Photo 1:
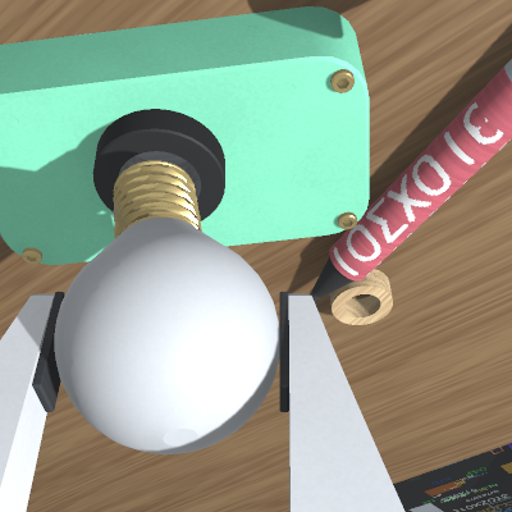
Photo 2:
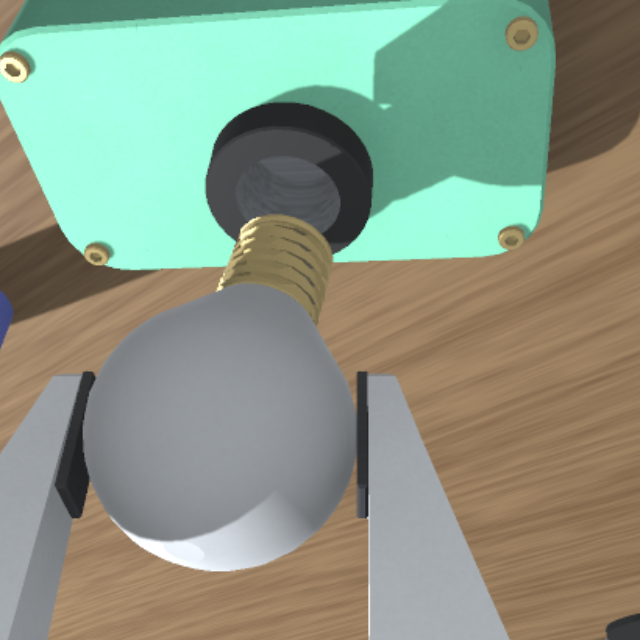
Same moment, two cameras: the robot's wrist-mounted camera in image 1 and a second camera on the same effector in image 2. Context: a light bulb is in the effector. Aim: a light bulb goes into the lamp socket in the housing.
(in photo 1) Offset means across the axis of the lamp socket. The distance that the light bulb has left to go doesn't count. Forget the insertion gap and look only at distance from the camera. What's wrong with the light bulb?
Too close to the camera.
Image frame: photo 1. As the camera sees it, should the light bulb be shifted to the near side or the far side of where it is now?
the far side
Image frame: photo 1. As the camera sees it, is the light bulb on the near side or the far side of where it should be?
the near side
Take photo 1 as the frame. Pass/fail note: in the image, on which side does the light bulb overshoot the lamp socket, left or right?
Left
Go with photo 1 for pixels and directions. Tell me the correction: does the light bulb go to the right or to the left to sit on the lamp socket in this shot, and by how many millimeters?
To the right, 1.1 millimeters
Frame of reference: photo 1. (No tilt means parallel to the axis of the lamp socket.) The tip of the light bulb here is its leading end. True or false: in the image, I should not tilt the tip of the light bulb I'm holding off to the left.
True
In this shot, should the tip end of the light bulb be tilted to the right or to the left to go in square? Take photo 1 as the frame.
It should be tilted to the right.
